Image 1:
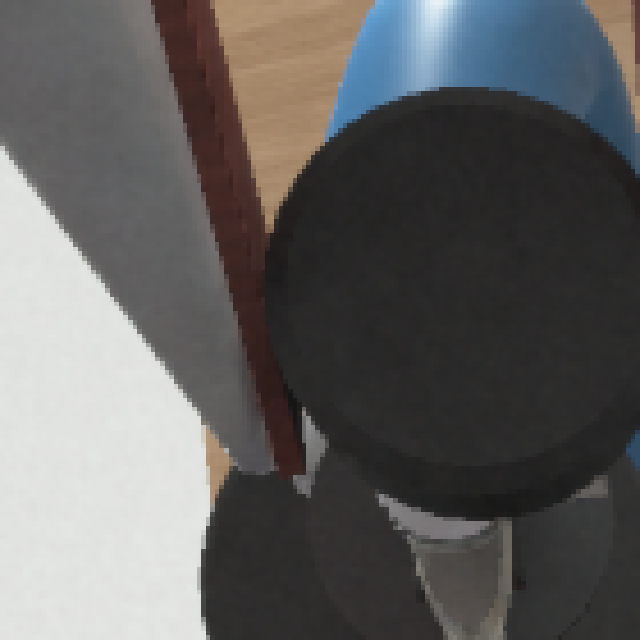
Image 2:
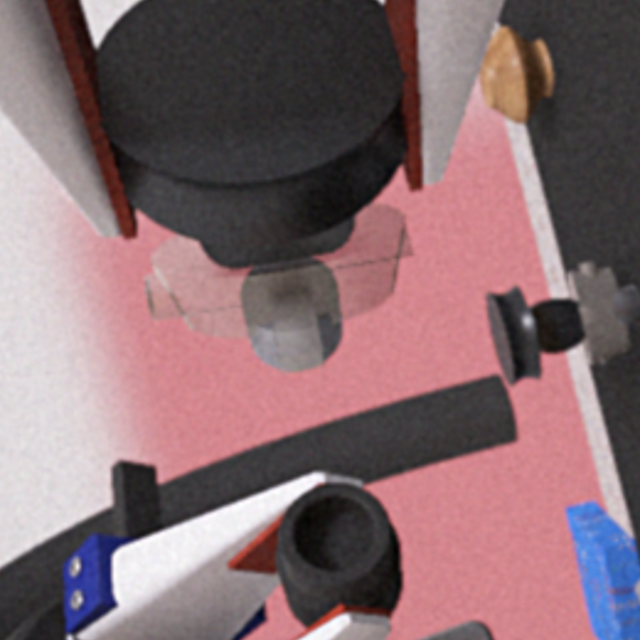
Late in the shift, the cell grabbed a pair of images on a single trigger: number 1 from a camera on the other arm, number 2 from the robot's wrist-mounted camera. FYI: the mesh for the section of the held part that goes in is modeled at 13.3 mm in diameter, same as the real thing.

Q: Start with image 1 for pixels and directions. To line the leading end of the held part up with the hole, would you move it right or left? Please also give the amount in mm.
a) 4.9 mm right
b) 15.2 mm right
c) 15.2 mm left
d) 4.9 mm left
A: a
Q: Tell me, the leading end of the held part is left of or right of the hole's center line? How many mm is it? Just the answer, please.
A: left, 4.9 mm
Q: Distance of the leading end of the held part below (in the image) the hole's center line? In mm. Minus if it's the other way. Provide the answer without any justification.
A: 0.3
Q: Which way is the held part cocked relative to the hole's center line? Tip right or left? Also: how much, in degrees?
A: 0.0°
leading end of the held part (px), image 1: (445, 472)
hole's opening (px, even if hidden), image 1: (482, 363)
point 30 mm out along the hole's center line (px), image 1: (493, 430)
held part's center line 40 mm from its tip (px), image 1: (462, 519)
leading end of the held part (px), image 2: (296, 334)
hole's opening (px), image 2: (334, 531)
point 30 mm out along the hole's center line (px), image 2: (320, 447)
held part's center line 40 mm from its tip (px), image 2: (259, 126)
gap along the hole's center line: 53.7 mm
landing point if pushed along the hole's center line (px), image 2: (327, 507)
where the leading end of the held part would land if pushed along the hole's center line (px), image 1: (408, 366)
